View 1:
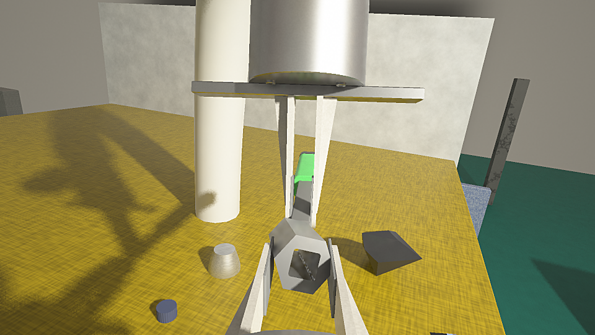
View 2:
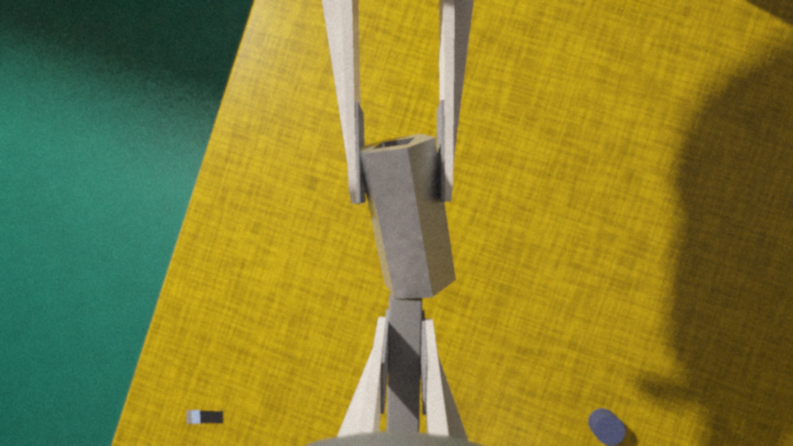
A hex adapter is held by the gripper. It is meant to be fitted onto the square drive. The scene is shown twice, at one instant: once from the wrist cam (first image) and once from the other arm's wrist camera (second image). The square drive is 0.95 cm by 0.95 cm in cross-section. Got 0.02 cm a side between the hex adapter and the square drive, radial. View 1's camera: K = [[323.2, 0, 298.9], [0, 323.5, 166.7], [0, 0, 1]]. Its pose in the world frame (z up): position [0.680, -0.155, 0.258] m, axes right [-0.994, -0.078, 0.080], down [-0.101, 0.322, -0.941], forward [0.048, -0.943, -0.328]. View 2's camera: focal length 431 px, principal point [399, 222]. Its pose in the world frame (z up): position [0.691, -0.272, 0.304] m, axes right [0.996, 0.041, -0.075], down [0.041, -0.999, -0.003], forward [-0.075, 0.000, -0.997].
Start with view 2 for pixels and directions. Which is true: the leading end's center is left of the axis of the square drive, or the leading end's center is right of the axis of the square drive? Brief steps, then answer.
Leading end at [419, 282], square drive at [405, 296]
Gap along the axis ≈ 3.5 mm
Pushed straight on, it lands at [419, 293]
Its miss has a component of 13.5 px right
Scale that way ≈ 3.37 px/mm
Offset = 13.5 / 3.37 = 4.0 mm
Answer: right
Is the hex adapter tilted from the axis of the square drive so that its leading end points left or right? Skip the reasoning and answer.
right
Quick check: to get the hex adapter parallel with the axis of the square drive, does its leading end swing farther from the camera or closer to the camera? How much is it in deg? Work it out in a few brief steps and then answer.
If it were straight, the hex adapter would be seen about 78° from end-on
It's seen about 63° from end-on
Its rear end leans 78 - 63 = 15° closer to the camera, so its leading end points farther from the camera
Answer: 15° closer
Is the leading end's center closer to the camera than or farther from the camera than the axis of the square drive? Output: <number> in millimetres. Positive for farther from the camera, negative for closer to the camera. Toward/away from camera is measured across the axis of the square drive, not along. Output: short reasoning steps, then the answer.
View 2: leading end at [419, 282], square drive at [405, 296]
View 1: leading end at [290, 239], square drive at [299, 229]
Let g be the gap along the axis, d the offset away from view 2's camera, and s the offset to the right in view 2
s ≈ 4.0 mm
In view 2 it looks 4.3 mm out along the axis: 0.97 g + 0.25 d = 4.3
In view 1 it looks 5.1 mm out along the axis: 0.43 g + 0.9 d + 0.07 s = 5.1
Solving: g = 3.5 mm, d = 3.7 mm
Answer: 3.7
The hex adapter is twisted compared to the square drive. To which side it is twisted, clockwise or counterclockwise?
Clockwise
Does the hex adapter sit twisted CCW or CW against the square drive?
It sits twisted 13° CW.
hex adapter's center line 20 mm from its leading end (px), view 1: [296, 249]
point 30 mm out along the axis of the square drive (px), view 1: [295, 261]
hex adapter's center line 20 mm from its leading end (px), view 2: [408, 220]
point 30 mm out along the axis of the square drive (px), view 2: [408, 194]
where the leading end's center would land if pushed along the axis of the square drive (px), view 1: [291, 235]
